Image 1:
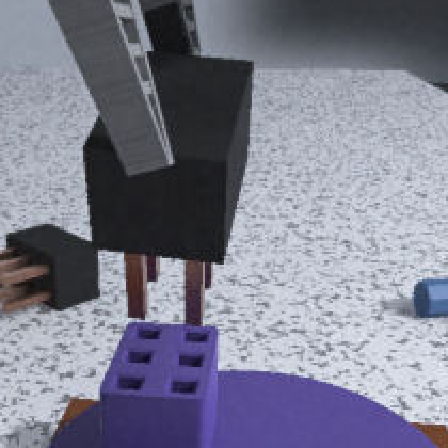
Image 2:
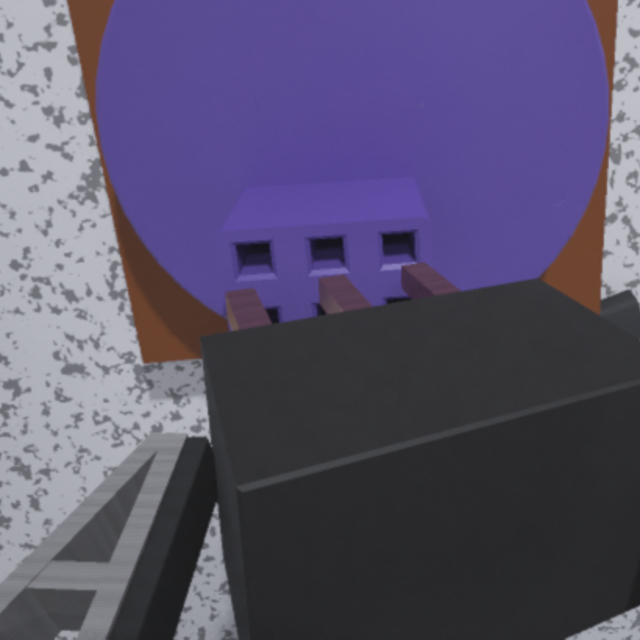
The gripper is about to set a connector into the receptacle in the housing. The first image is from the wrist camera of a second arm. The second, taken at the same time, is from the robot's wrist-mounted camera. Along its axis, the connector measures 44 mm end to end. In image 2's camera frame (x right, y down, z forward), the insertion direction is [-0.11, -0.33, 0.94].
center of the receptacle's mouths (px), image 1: (163, 357)
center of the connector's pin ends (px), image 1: (176, 279)
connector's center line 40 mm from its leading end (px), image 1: (175, 119)
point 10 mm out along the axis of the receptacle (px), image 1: (163, 318)
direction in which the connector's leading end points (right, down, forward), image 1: [-0.02, 0.74, 0.68]
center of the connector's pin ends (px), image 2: (333, 328)
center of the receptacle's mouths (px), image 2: (330, 288)
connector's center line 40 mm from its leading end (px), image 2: (466, 521)
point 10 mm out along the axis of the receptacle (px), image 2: (328, 315)
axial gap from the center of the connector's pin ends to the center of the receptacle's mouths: 20.4 mm
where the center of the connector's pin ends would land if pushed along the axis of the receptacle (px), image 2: (336, 270)
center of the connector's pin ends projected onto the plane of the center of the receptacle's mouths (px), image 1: (176, 360)

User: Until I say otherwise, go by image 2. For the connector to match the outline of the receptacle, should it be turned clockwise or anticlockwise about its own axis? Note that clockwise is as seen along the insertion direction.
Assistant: anticlockwise

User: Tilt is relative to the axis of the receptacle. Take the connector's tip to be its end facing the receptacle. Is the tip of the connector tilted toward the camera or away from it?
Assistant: away

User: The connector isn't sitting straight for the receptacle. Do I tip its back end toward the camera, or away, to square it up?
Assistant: Away

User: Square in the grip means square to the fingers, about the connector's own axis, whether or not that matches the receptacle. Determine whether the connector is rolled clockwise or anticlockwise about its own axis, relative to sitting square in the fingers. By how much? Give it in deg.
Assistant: anticlockwise, 0.9°

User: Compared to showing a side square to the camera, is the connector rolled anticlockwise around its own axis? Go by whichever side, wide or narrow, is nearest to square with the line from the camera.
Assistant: no

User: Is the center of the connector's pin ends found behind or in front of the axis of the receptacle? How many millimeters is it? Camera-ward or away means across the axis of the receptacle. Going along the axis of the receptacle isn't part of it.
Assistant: in front, 3.4 mm

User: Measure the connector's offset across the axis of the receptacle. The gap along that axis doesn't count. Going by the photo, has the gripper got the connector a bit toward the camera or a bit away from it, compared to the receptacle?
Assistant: A bit toward the camera, 3.4 mm.

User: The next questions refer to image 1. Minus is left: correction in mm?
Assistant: -3.0 mm

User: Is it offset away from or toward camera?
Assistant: Toward

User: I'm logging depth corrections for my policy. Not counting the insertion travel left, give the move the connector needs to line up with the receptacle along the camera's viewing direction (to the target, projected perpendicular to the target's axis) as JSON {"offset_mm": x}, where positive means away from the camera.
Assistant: {"offset_mm": 1.8}
